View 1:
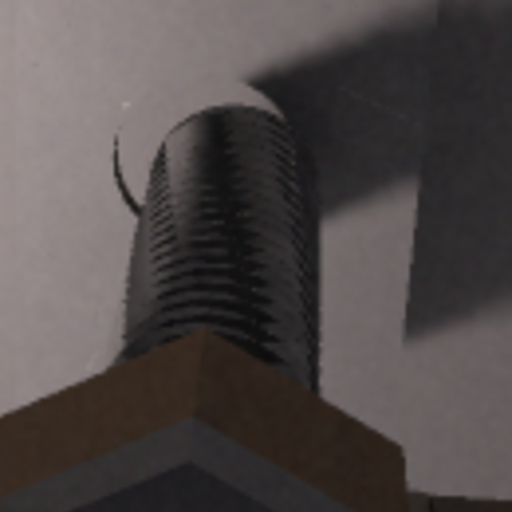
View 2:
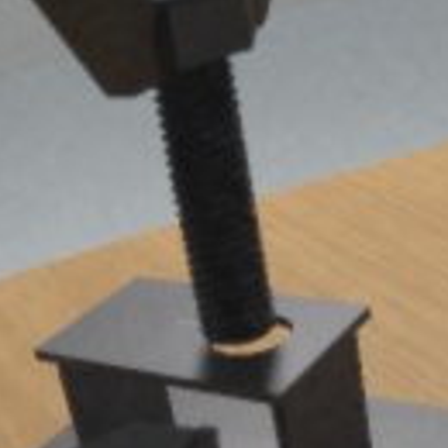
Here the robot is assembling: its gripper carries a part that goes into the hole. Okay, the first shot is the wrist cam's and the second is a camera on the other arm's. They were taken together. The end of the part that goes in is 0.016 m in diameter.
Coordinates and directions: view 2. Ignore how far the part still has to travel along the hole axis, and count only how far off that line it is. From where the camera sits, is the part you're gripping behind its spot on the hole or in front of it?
In front
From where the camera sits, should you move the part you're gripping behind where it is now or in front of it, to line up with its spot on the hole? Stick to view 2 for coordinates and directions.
Behind
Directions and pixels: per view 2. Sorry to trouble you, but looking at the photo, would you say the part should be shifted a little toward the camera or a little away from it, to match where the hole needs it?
away
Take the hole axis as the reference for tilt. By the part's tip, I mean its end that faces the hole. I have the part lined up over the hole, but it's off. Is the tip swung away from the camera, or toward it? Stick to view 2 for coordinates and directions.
Away from the camera.
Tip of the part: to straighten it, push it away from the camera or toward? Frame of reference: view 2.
Toward
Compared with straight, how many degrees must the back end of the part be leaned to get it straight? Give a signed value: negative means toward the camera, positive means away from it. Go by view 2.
+2°
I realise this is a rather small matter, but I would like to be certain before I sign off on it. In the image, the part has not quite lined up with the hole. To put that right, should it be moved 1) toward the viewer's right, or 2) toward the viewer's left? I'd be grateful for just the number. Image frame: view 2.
1
